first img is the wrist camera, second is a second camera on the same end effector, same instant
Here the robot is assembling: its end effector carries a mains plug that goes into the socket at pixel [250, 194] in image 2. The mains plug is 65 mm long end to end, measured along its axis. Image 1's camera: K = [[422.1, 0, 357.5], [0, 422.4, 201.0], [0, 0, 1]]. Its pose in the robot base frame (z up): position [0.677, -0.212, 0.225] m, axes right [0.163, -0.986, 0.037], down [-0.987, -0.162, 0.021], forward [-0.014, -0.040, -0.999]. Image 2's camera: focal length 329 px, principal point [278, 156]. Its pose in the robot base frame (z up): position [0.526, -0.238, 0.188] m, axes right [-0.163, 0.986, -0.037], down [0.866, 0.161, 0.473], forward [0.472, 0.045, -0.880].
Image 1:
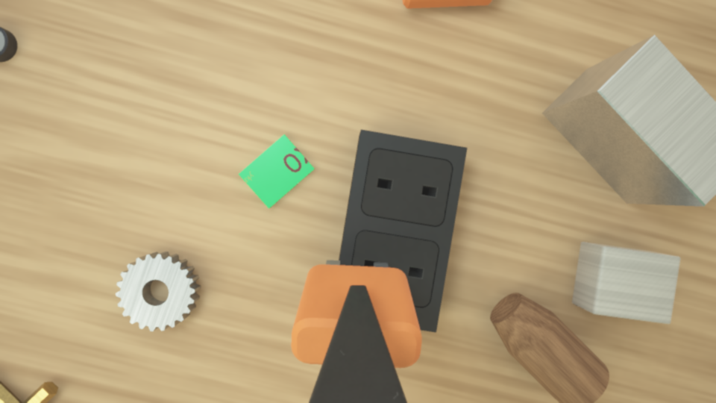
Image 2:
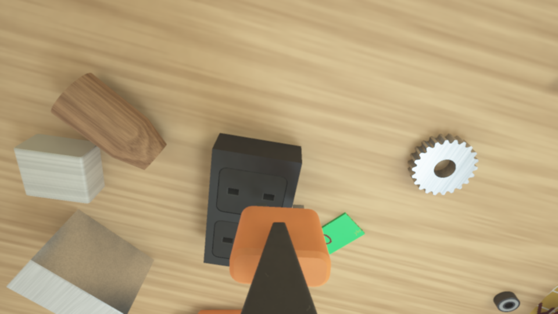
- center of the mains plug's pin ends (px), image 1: [356, 265]
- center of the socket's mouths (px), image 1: [393, 269]
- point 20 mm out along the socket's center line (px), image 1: [399, 277]
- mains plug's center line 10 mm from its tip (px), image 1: [356, 274]
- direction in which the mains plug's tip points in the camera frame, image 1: [0.00, -0.25, 0.97]
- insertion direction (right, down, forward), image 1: [-0.04, -0.02, 1.00]
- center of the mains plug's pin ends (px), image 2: [279, 206]
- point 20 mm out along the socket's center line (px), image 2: [246, 215]
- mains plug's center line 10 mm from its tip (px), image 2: [279, 213]
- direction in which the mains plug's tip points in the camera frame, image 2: [0.00, -0.25, 0.97]
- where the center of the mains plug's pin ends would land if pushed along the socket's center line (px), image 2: [280, 199]
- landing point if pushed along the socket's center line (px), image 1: [356, 262]
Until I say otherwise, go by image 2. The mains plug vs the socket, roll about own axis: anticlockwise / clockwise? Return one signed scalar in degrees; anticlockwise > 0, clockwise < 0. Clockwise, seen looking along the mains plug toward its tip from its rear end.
7
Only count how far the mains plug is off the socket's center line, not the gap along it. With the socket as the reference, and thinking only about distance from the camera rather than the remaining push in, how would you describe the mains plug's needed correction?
Closer to the camera
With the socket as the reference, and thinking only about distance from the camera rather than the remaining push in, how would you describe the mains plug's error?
Further from the camera than the target
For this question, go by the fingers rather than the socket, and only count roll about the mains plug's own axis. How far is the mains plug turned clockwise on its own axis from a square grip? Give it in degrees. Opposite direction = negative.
3
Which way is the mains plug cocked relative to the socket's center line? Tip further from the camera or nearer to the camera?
further
